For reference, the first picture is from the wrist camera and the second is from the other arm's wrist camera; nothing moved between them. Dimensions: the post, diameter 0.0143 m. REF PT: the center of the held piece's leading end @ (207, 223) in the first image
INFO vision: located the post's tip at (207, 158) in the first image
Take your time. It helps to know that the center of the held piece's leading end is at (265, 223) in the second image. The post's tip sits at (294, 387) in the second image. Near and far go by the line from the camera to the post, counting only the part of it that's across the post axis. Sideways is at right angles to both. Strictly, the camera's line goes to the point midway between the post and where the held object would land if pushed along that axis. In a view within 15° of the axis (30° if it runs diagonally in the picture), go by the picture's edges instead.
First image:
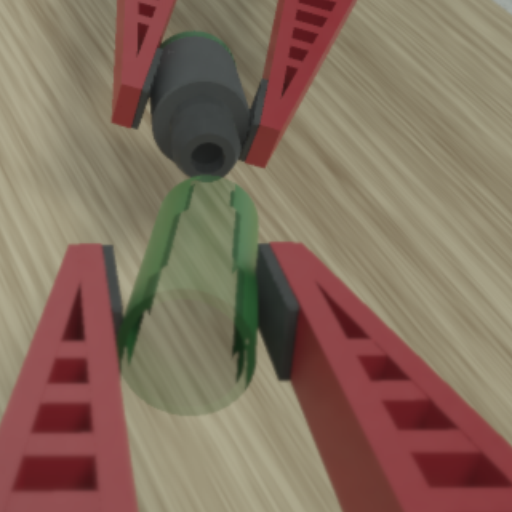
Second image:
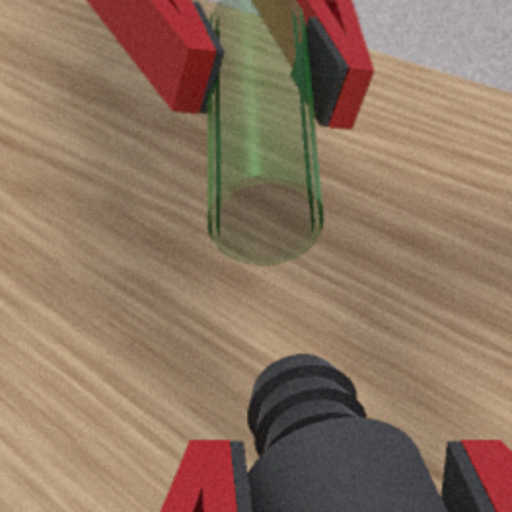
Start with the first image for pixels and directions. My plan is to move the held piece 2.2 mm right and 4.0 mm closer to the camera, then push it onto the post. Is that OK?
Not yet. That move goes the wrong way. Tilt the held piece's back end 6° right and 11° farther from the camera, pivoting on its leading end. Move the held piece 2.2 mm right and 4.0 mm farther from the camera. Then guide it straight on.
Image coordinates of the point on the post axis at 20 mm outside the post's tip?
(216, 202)
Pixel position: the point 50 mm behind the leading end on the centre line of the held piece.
(186, 345)
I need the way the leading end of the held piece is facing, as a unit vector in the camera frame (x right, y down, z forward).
[0.21, -0.30, 0.93]
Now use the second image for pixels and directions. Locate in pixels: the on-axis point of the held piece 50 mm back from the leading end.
(256, 37)
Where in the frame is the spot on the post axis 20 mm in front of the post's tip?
(260, 296)
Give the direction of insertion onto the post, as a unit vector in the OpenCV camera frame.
[0.16, 0.66, -0.73]
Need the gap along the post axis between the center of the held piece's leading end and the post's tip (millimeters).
34.5 mm
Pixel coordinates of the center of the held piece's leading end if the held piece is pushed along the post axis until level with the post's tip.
(324, 369)
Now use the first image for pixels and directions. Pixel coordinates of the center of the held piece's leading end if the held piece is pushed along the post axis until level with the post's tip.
(193, 143)
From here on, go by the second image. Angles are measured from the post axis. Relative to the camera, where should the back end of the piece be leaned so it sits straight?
Away from the camera
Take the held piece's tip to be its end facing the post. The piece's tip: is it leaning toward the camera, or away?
away
